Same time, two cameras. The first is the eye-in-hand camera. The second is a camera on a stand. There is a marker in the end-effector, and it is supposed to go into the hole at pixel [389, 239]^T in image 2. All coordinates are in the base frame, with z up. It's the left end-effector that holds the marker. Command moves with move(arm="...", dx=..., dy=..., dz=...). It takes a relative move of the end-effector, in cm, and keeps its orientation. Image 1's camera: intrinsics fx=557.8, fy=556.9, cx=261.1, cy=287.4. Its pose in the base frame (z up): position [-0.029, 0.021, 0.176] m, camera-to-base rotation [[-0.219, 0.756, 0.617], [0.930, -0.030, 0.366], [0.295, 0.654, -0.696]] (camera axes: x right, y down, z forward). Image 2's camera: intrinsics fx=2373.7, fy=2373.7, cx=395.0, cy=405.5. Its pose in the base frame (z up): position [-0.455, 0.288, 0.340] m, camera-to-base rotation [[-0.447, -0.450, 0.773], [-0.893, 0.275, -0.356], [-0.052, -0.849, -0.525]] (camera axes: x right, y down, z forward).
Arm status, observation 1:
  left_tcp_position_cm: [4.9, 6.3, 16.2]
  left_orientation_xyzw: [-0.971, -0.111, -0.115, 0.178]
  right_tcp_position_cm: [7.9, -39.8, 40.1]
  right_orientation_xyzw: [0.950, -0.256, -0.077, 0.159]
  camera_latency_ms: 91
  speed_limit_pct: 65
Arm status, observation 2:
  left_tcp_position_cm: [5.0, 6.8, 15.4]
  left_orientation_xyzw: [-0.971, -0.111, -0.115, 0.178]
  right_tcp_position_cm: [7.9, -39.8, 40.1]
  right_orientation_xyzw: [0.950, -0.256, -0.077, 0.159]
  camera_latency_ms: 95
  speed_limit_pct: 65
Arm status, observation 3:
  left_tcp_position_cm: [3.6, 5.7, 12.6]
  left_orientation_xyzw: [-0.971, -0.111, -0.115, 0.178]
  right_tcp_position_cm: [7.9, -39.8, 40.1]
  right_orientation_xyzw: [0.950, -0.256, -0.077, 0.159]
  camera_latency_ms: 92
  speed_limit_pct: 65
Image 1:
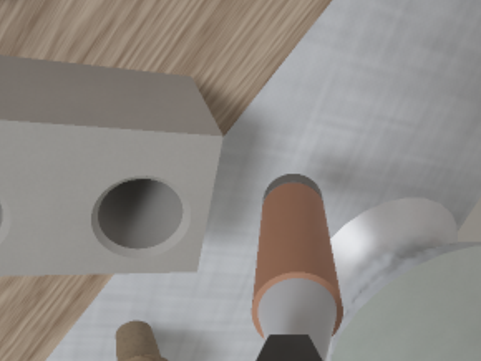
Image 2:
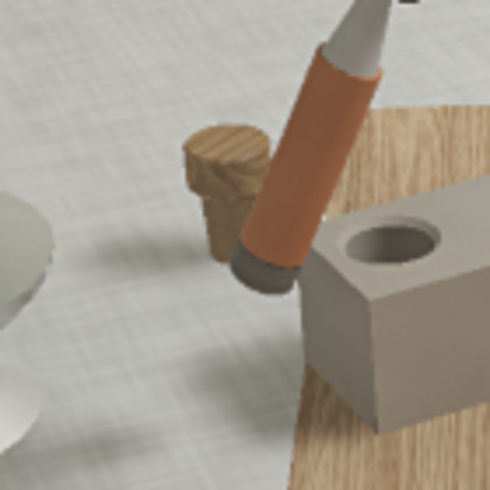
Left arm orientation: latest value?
[-0.971, -0.111, -0.115, 0.178]
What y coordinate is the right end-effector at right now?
-39.8
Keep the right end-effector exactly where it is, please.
move(arm="right", dx=0.0, dy=0.0, dz=0.0)
